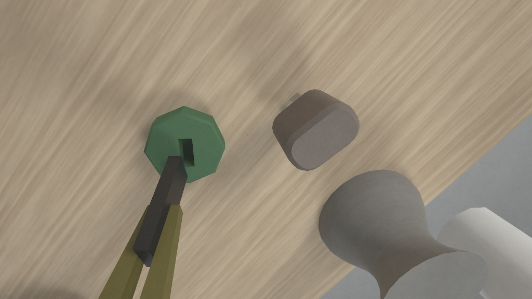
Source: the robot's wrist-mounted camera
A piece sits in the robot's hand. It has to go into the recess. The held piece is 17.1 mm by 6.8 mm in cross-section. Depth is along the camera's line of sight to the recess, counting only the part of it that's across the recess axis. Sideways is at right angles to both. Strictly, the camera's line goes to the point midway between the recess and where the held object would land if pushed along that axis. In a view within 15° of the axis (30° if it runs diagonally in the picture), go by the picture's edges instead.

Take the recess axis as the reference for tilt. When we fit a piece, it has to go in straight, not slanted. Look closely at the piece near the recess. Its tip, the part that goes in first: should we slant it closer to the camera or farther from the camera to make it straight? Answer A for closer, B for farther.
B
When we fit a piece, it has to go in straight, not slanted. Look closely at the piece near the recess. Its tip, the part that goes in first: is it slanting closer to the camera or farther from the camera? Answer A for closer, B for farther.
A
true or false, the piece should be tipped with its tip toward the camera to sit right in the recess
false
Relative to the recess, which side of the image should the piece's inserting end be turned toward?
Left
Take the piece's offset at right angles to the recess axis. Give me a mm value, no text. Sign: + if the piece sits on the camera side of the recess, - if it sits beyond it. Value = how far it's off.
-6.8
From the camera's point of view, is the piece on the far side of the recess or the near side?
The far side
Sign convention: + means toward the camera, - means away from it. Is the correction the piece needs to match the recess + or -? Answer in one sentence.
The correction is +.
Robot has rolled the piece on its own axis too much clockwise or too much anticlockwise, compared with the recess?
anticlockwise
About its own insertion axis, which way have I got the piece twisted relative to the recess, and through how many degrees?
Counterclockwise, through 3 degrees.
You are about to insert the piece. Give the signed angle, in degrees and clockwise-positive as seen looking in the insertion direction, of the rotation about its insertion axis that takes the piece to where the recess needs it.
+3°
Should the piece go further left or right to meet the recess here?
right
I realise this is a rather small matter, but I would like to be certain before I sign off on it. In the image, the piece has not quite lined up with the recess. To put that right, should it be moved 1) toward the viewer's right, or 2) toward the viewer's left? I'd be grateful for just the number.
1
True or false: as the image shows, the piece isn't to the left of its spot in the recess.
False
